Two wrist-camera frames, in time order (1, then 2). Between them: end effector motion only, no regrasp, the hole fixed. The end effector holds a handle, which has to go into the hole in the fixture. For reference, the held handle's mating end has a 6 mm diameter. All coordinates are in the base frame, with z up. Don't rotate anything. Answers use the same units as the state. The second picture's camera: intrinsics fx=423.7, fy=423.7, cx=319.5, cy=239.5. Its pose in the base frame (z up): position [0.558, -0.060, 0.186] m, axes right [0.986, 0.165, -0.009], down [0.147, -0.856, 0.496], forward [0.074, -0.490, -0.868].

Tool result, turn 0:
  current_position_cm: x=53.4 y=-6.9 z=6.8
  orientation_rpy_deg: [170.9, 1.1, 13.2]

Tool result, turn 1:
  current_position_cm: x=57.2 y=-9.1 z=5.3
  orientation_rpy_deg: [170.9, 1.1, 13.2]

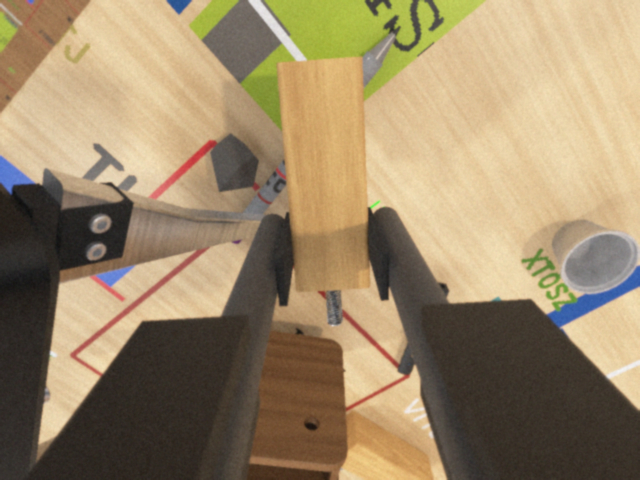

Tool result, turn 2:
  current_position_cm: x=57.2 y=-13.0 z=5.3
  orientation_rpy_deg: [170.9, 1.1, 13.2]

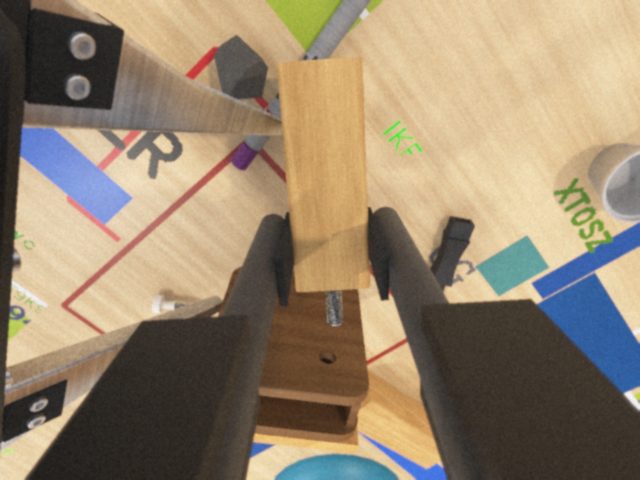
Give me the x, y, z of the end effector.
x=57.2 y=-13.0 z=5.3
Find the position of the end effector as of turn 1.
x=57.2 y=-9.1 z=5.3
